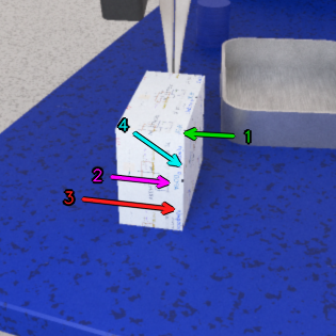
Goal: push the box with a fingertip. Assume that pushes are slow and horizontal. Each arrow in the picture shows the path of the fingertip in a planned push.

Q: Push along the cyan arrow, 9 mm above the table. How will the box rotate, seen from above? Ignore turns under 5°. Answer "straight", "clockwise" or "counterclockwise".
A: clockwise
